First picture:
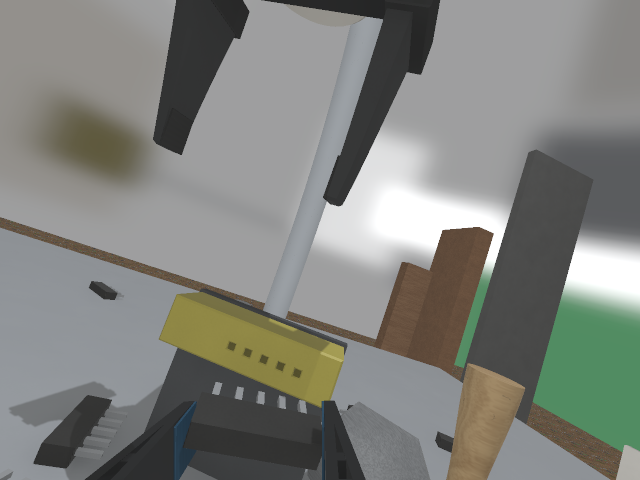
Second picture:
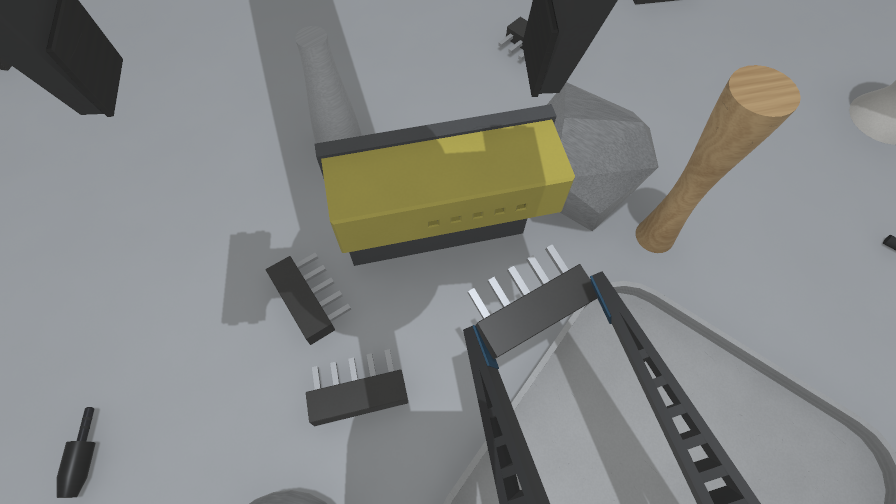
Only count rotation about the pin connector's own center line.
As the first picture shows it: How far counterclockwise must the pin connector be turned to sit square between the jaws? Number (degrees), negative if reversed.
19.5
